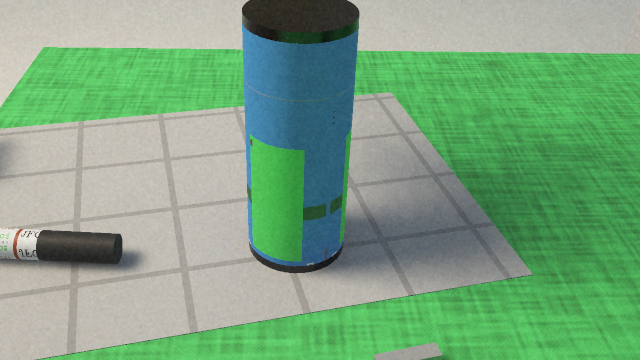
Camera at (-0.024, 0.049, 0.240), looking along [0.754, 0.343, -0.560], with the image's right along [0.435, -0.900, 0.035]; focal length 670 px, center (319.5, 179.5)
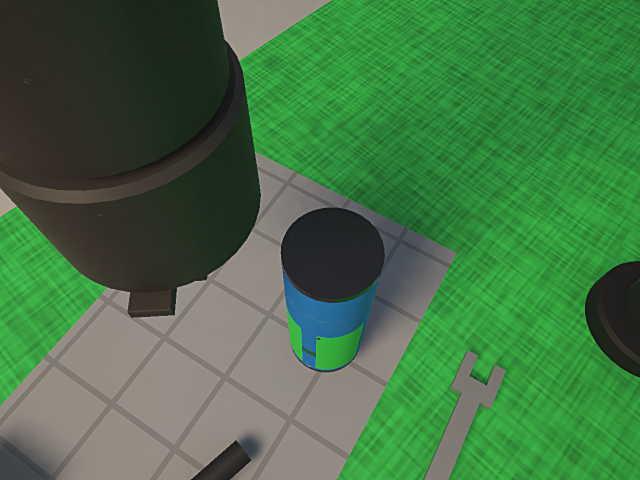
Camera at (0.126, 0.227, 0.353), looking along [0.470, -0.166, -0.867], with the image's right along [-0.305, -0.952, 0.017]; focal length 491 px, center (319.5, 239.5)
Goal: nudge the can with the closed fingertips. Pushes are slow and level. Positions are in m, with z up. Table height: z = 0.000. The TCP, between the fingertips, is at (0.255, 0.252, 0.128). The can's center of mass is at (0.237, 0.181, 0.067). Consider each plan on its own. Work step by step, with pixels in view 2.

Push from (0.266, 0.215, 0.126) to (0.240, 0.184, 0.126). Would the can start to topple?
Center of mass: (328, 301)
Path: (255, 230) to (325, 255)
The push is 0.126 m up, and the edge of the base is 0.026 m past the center of mass.
Tipping takes table friction over about 0.2, and most tables have more.
Answer: Yes.

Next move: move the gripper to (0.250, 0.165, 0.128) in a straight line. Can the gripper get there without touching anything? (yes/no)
Path of the gripper's tip: (189, 264) to (353, 228)
Height above the table: 0.128 m to 0.128 m
After 0.039 m, a finger hits the can at (281, 253).
Answer: no
